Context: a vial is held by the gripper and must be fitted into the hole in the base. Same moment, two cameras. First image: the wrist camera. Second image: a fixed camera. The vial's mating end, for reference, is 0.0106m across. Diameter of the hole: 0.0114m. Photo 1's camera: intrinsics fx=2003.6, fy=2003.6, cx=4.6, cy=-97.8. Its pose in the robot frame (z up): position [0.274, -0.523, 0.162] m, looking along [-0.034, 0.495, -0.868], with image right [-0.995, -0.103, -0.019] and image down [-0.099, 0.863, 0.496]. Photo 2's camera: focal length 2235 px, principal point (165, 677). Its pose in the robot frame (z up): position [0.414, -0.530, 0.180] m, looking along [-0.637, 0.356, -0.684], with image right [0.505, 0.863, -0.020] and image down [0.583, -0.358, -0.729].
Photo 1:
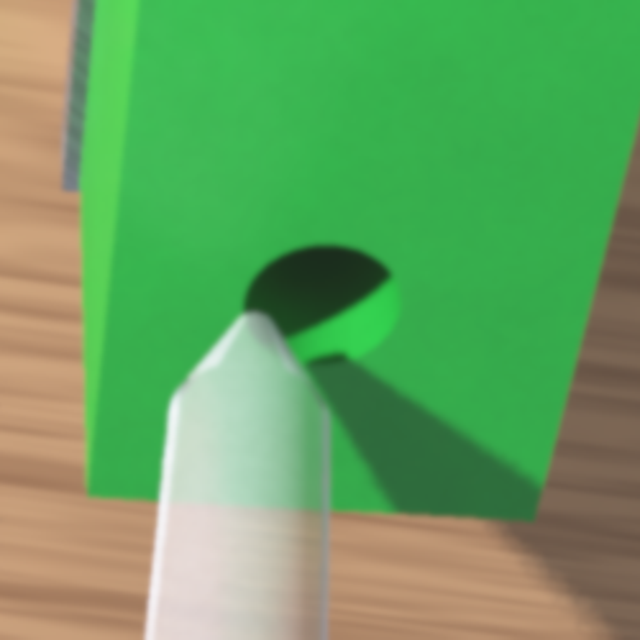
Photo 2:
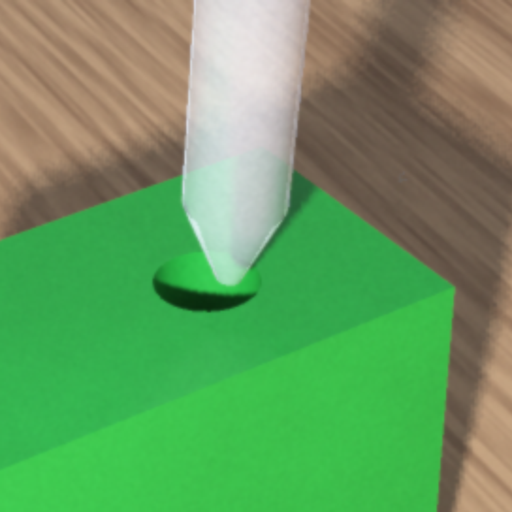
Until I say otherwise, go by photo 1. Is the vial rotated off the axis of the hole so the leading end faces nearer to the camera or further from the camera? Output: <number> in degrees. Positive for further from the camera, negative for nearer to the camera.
2.2

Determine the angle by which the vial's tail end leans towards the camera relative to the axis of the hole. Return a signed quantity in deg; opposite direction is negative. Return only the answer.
2.2

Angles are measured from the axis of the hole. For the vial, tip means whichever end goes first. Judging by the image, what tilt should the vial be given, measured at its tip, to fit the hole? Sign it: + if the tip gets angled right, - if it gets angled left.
-7.1°
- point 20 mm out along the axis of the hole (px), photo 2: (205, 108)
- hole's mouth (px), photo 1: (321, 305)

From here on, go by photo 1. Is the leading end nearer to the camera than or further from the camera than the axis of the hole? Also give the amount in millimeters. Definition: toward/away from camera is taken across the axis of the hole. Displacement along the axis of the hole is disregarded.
nearer, 2.0 mm
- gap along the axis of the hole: 3.6 mm
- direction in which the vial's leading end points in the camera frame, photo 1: [0.15, -0.48, 0.87]
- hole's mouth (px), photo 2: (207, 281)

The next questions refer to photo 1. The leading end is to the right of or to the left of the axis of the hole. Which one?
left

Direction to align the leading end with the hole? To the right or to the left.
right
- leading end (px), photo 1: (255, 327)
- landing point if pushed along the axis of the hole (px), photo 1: (251, 293)
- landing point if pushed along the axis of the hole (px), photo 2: (228, 306)
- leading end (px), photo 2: (228, 276)
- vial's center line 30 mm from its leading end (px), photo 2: (250, 20)
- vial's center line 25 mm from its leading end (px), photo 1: (239, 603)
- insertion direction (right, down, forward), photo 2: [0.02, 0.73, 0.68]

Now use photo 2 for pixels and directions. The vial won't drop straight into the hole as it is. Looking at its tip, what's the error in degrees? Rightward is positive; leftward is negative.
-3.8°

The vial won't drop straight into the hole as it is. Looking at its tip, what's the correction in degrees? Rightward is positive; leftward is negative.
+3.8°

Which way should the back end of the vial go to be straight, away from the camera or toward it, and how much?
Away from the camera, 6.4 degrees.

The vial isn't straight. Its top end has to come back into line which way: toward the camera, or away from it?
away

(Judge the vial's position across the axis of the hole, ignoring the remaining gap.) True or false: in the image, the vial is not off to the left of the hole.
True

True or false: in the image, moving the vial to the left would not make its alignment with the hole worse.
True
